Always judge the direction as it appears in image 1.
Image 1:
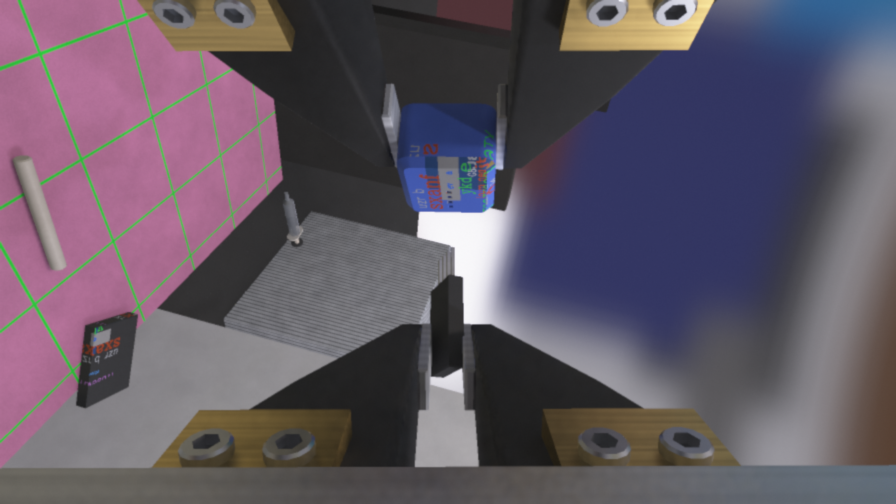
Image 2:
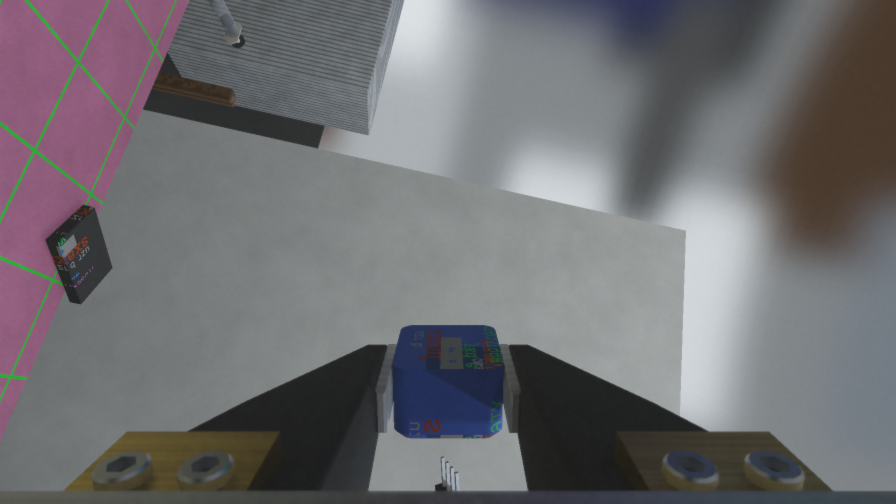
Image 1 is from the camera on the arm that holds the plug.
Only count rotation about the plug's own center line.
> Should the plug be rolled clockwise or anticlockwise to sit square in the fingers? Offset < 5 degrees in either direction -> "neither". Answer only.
Anticlockwise
